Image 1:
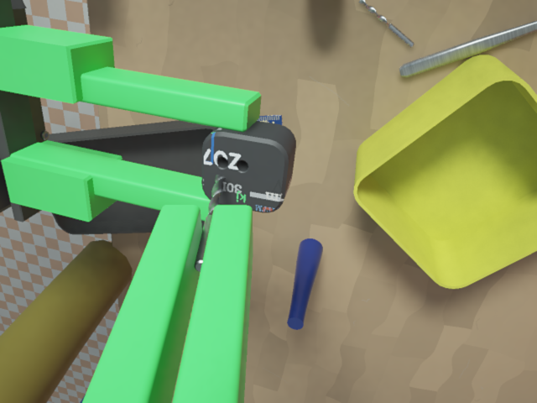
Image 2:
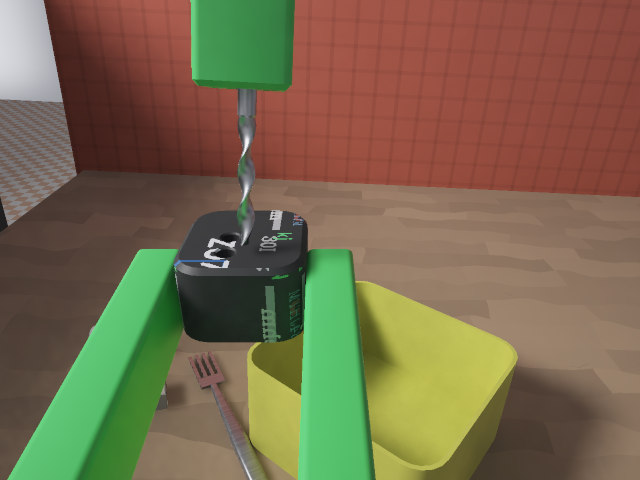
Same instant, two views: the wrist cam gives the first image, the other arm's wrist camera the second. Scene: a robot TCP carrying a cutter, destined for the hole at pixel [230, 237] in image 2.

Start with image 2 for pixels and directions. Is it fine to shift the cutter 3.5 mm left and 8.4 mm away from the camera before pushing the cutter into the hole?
Not yet. Swing the cutter's tail end 5° left and 11° toward the camera, pivoting on its leading end. Then make that move, and slide it straight in.
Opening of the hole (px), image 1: (242, 166)
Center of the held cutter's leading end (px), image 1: (220, 177)
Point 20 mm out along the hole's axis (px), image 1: (226, 188)
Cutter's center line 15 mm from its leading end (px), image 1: (216, 197)
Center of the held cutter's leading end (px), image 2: (245, 243)
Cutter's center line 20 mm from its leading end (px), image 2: (246, 158)
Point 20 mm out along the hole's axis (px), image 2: (223, 160)
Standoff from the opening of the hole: 2.3 mm
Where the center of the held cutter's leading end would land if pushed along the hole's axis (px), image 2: (246, 251)
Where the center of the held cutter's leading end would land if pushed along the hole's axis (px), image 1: (222, 174)
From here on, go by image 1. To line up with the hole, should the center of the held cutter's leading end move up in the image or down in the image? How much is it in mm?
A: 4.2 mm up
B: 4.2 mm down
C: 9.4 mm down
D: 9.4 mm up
A
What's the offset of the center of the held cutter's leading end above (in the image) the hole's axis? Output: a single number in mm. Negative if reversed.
-4.2
